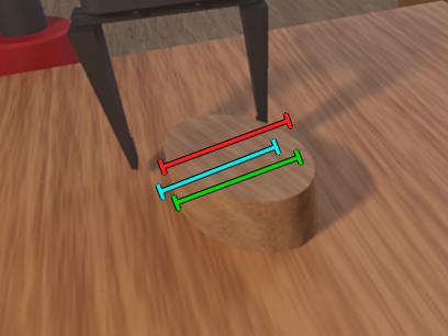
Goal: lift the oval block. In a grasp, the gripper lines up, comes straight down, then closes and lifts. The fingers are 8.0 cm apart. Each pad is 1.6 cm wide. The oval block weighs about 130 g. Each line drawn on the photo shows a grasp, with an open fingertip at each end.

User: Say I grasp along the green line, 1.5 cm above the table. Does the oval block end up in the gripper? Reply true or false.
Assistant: true
